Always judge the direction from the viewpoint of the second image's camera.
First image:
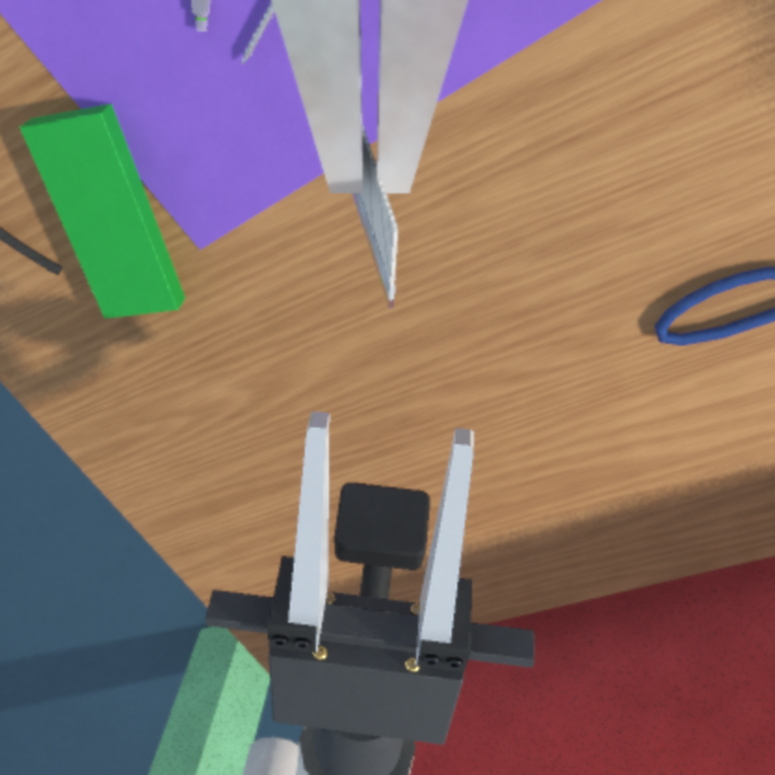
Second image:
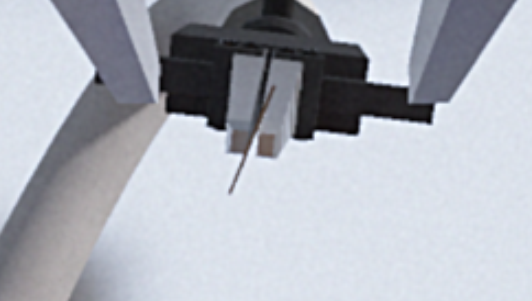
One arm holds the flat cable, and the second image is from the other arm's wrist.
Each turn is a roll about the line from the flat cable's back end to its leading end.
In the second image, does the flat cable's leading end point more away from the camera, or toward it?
toward
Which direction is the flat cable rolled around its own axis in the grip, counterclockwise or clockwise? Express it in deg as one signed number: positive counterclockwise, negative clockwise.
-16
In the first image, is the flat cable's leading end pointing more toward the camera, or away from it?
away
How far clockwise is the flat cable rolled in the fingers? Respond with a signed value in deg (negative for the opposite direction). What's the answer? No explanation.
16
